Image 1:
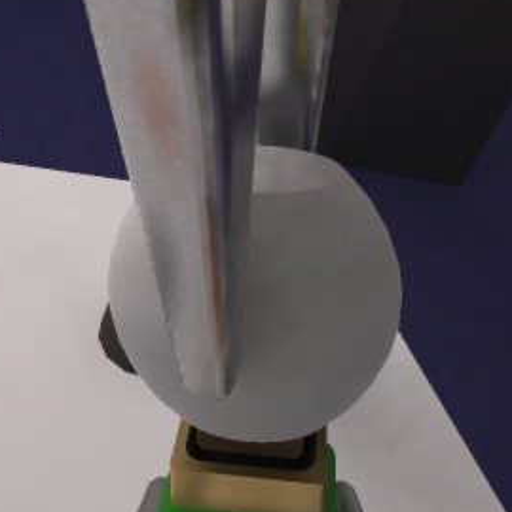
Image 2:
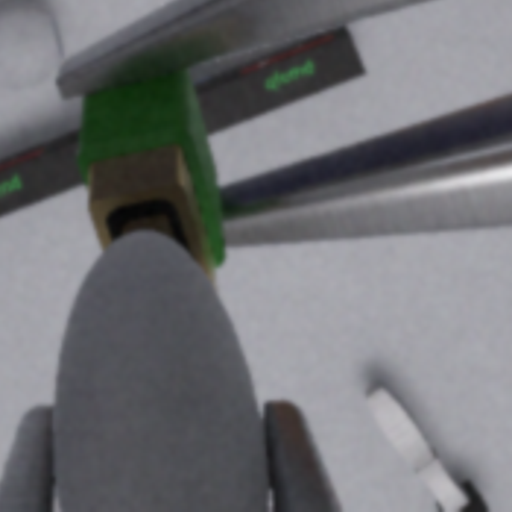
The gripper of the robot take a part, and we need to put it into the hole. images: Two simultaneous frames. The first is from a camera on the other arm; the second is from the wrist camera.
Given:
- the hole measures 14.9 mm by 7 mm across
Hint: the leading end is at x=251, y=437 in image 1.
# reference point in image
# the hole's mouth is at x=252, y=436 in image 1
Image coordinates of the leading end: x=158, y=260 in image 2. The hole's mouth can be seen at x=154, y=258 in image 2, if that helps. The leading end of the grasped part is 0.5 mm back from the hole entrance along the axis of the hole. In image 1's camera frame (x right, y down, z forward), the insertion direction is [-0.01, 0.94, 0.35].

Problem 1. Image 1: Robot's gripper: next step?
It's lined up and straight, so slide it straight in.

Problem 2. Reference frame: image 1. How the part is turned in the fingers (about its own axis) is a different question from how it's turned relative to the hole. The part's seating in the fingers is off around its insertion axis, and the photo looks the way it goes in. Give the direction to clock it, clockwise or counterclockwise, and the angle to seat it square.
clockwise, 13°

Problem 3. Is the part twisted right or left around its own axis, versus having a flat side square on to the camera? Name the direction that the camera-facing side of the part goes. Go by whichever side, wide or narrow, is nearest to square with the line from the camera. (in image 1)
Left

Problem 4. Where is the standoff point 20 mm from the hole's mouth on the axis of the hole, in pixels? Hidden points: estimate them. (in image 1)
x=254, y=308

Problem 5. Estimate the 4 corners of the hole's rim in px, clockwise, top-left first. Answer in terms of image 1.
x=199, y=408, x=311, y=419, x=310, y=467, x=188, y=454

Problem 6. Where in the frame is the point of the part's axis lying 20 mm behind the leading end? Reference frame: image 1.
x=252, y=307

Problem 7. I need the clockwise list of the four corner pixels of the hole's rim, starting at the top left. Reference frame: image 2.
x=108, y=213, x=168, y=200, x=199, y=300, x=141, y=312

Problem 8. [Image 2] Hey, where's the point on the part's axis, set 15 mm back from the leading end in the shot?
x=161, y=377

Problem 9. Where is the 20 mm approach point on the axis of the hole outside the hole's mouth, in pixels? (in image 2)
x=158, y=418

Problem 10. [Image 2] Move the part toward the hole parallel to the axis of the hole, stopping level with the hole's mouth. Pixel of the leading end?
x=158, y=257

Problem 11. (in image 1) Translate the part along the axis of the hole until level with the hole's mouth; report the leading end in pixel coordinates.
x=251, y=439

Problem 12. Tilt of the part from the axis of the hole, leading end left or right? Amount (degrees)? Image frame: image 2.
0 degrees

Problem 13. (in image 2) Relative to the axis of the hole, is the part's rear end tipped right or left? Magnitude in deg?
0 degrees
